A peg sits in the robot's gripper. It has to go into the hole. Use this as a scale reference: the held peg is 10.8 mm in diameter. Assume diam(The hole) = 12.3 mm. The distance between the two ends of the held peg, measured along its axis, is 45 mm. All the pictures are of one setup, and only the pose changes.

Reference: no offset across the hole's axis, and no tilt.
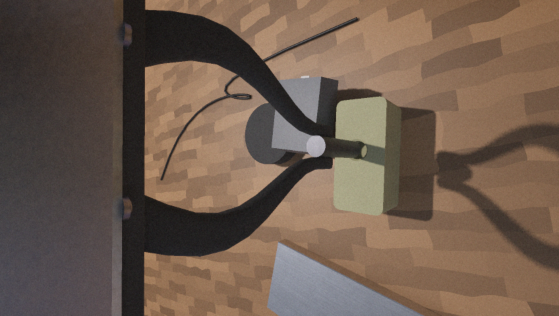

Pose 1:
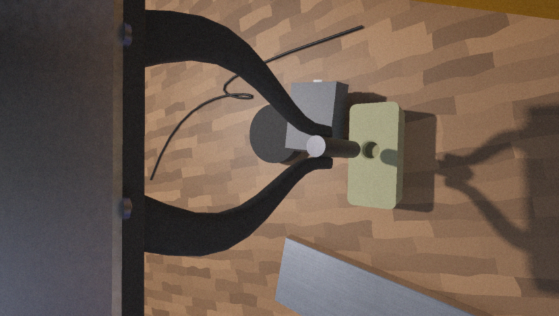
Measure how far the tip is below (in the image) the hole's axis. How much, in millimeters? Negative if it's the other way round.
0
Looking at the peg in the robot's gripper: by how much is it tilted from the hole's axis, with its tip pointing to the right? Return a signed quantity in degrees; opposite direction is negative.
+7
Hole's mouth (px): (370, 150)
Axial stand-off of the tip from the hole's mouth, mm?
Unclear from nearly end-on: about 13 to 34 mm. A look from the side would settle it.

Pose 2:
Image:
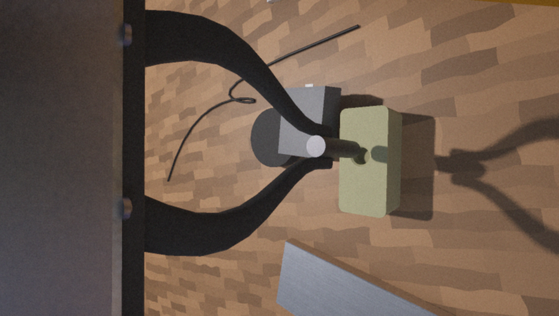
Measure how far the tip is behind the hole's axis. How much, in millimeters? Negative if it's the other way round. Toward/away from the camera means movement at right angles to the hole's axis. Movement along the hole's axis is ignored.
-2
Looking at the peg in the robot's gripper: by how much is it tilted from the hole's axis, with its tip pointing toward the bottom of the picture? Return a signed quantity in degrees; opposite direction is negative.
+2
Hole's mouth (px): (360, 155)
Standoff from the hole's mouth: 18 mm

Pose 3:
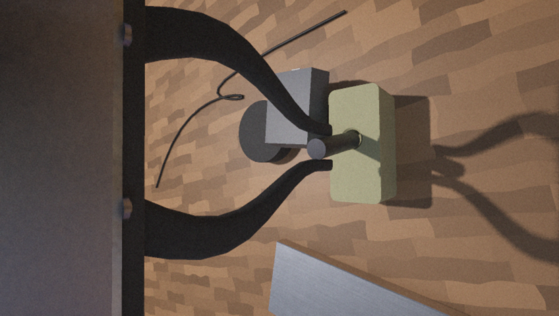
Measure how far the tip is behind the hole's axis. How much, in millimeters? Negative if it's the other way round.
-2
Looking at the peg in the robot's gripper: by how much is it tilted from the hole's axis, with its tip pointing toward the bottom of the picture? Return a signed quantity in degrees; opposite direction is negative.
-9
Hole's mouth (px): (351, 138)
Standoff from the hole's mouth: 3 mm
